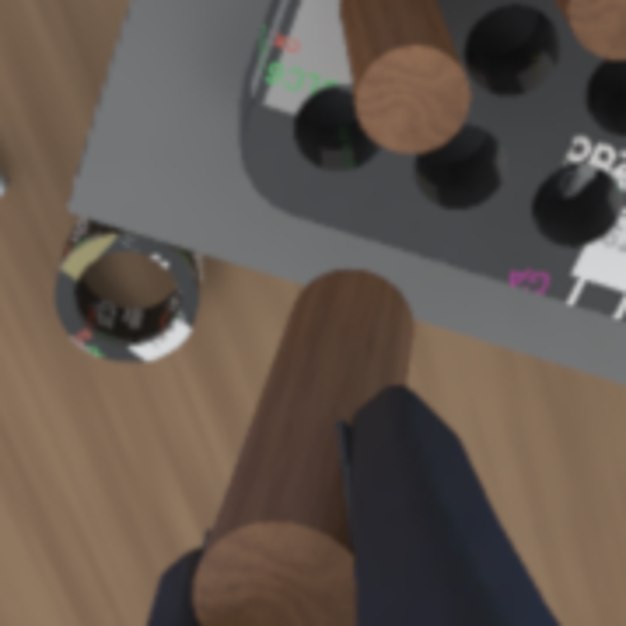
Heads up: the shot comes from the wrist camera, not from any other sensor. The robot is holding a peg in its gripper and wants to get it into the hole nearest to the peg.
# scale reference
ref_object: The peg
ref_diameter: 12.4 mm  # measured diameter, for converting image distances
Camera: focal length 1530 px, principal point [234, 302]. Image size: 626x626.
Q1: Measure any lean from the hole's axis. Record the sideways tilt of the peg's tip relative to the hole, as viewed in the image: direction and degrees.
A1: Right, 8°

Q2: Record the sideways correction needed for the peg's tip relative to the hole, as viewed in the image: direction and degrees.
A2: Left, 8°

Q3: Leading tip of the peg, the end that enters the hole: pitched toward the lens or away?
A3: Away

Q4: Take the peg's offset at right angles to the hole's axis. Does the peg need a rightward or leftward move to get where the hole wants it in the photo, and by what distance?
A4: Rightward, 2 mm

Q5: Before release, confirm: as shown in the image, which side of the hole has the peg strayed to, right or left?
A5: Left

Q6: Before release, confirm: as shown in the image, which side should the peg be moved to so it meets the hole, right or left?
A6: Right

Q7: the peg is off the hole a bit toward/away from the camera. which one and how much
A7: toward, 2 mm
